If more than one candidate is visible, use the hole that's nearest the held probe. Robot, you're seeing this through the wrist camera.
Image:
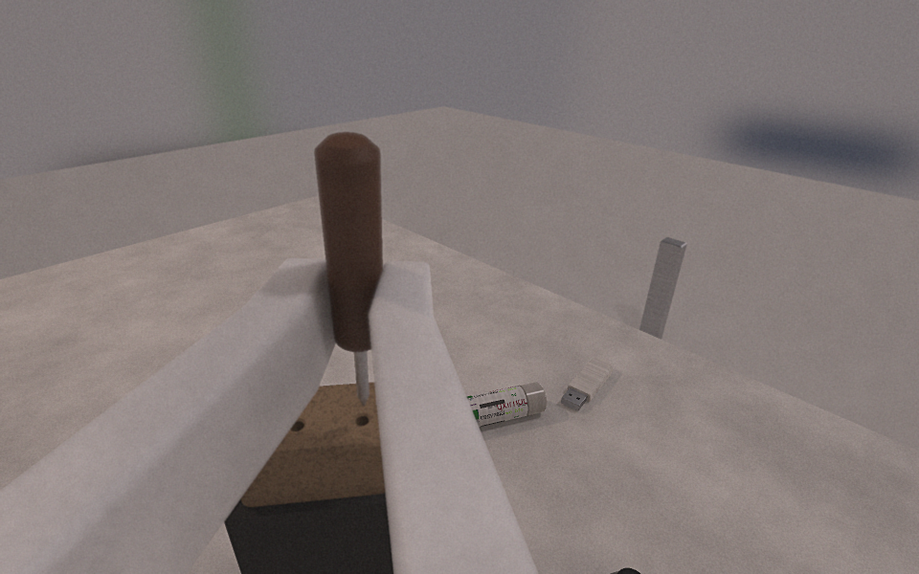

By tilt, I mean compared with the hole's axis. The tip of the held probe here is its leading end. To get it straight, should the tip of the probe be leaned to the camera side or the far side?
Lean it 8° to the camera side.

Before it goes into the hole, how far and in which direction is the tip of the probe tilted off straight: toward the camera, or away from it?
8° away from the camera

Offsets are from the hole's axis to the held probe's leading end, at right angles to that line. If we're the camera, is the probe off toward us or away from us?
toward us

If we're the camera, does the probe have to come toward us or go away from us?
away from us

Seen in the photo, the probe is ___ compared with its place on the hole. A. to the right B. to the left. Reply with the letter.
A
